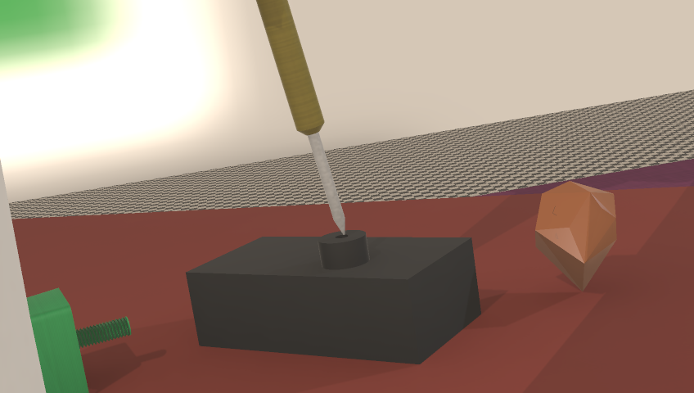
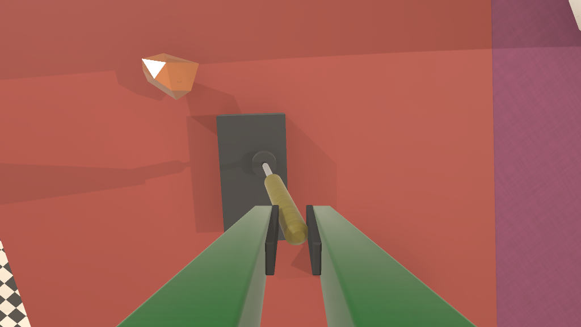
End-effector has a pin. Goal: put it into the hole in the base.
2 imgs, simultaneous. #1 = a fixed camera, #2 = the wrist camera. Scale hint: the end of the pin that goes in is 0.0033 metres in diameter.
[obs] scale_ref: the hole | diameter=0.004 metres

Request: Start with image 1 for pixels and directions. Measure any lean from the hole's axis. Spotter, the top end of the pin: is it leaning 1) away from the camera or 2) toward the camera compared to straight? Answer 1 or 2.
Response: 2
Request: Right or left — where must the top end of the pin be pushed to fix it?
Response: It must be pushed to the right.
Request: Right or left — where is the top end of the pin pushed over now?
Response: It is pushed over to the left.
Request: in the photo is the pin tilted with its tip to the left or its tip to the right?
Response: right
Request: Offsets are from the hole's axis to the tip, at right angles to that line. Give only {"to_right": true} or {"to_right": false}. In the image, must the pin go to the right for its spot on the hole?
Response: {"to_right": false}
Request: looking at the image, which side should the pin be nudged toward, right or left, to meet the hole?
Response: left
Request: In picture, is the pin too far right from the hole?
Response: Yes
